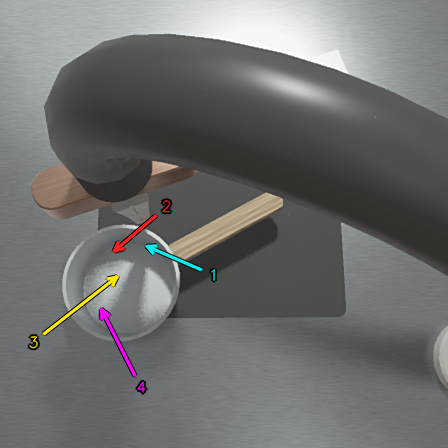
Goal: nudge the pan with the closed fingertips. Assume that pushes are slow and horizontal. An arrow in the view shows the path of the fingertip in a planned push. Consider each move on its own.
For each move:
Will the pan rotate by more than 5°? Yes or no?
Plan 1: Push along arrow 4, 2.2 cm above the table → Yes
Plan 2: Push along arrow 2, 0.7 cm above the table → Yes
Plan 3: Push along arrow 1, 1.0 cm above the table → Yes
